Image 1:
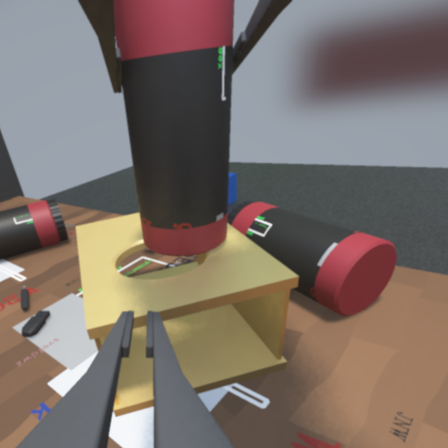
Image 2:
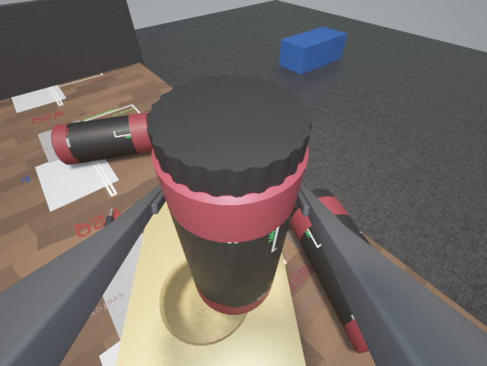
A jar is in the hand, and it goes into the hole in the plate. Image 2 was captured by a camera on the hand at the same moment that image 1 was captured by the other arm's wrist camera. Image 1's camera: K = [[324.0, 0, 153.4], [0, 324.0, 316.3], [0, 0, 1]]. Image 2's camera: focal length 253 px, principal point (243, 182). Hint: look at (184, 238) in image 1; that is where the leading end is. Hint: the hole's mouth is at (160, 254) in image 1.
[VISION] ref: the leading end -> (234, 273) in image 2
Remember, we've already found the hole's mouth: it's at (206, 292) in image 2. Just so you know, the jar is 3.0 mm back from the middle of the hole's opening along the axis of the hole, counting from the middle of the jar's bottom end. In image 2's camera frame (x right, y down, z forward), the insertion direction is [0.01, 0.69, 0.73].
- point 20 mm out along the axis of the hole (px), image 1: (156, 227)

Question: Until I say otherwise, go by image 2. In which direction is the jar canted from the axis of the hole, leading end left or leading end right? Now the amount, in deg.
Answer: left, 1 degree

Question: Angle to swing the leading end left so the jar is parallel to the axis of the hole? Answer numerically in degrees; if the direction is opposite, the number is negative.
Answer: -1

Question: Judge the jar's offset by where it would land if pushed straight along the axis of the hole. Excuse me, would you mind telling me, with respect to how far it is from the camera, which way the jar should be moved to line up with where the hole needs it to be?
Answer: Nearer the camera

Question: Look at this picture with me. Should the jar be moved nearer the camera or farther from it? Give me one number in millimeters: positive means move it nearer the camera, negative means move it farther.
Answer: +8 mm
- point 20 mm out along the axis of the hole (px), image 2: (202, 281)
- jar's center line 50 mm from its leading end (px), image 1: (180, 167)
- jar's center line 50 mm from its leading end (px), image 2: (233, 242)

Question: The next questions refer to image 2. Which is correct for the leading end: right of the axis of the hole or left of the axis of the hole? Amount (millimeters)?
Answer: right, 24 mm

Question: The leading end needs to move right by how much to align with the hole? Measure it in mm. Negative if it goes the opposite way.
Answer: -24
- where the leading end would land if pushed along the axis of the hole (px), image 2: (234, 274)
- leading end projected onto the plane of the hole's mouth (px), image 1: (184, 241)

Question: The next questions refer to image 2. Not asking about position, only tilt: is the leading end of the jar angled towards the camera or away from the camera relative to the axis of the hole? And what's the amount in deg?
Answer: away, 2 degrees

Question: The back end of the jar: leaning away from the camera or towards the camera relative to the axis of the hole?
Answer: towards
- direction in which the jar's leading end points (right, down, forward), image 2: [-0.02, 0.66, 0.75]
